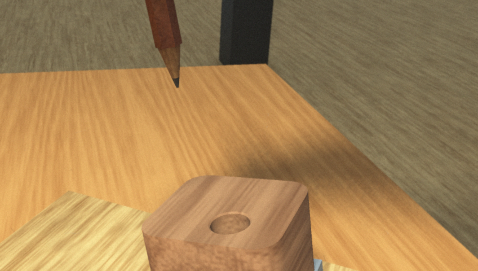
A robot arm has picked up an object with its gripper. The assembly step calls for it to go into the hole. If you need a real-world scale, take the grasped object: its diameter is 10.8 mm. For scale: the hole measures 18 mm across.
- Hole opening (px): (229, 222)
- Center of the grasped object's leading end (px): (177, 87)
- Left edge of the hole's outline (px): (210, 225)
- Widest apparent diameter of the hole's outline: 40 px
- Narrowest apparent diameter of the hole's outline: 21 px
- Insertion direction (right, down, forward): [0.12, 0.92, 0.36]
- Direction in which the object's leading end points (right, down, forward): [0.16, 0.91, 0.38]
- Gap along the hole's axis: 63.1 mm
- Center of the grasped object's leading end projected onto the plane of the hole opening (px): (200, 220)
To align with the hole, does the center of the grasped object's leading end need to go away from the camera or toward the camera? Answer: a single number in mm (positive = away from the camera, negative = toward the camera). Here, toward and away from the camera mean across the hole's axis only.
-6.1
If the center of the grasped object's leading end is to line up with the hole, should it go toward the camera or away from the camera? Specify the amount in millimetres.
Toward, 6.1 mm
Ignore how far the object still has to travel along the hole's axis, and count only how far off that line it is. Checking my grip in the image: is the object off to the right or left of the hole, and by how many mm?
Left, 12.9 mm
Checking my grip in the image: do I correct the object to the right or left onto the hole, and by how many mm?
Right, 12.9 mm
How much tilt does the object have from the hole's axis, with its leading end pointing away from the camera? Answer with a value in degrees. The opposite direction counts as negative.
1
